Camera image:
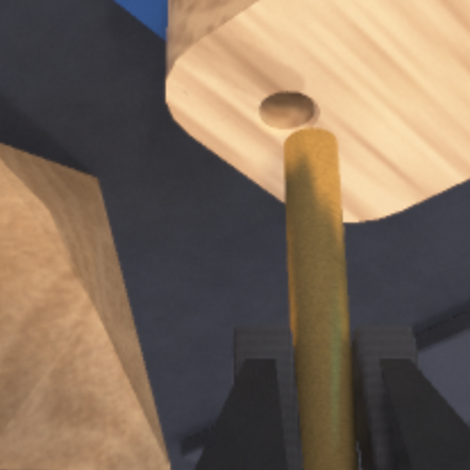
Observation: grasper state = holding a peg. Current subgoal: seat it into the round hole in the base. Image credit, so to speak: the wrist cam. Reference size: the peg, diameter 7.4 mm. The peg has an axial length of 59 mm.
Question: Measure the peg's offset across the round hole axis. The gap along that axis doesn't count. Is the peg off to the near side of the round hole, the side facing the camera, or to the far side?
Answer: near

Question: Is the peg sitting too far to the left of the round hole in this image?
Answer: No

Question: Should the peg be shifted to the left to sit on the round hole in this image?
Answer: Yes

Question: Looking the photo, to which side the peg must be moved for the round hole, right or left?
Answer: Left
